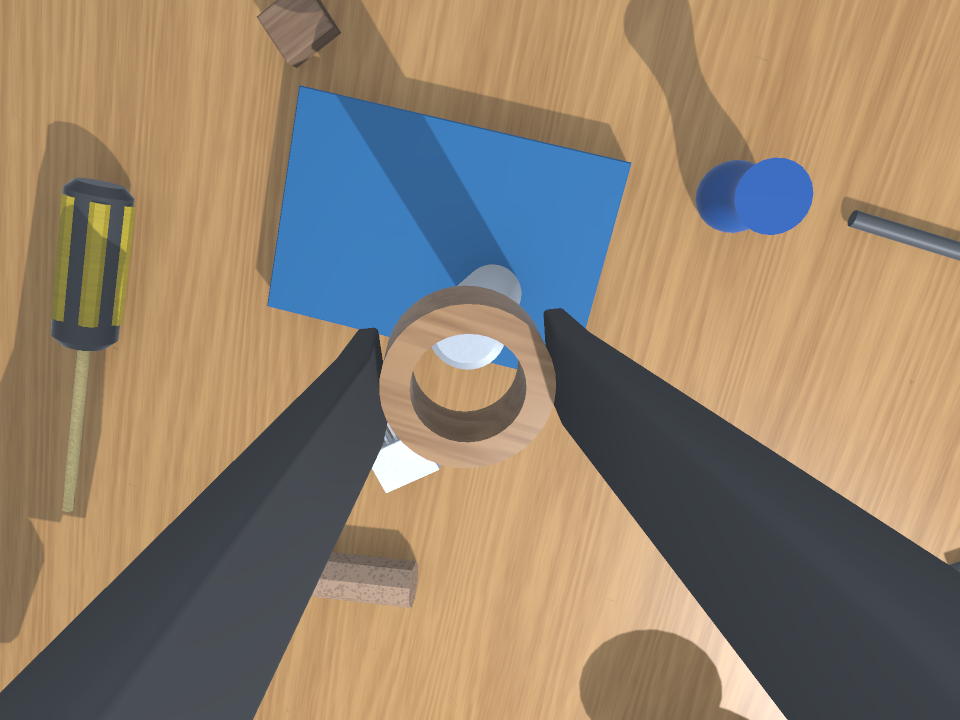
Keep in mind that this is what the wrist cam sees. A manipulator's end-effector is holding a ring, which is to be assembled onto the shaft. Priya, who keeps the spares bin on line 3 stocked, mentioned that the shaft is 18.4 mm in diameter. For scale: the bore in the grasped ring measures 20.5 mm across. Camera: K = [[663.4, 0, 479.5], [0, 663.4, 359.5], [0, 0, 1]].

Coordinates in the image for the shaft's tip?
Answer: (465, 332)

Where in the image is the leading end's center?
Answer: (465, 363)

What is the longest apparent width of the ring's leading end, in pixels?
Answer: 159

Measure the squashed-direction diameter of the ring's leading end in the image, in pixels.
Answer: 148

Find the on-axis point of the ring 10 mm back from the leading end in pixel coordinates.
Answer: (467, 382)

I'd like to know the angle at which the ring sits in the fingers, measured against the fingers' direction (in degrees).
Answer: 0

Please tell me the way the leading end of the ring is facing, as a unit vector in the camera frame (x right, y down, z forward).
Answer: [-0.06, -0.34, 0.94]

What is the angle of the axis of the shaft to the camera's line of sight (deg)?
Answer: 14

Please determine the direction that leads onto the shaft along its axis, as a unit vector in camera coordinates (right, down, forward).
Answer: [0.12, -0.24, 0.96]

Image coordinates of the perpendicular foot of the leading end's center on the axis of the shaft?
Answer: (450, 354)

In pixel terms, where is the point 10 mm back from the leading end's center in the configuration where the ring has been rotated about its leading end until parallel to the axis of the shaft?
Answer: (457, 376)

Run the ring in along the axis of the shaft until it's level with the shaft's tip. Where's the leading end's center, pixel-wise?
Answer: (478, 339)

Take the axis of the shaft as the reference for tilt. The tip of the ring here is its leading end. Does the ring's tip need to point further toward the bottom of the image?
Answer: Yes

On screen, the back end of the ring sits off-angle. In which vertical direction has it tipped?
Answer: Down

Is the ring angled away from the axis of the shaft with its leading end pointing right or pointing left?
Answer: left

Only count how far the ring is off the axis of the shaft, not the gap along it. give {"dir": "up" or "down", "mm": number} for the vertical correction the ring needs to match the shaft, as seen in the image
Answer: {"dir": "up", "mm": 1.6}

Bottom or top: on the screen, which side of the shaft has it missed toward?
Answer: bottom

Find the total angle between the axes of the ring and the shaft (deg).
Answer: 12
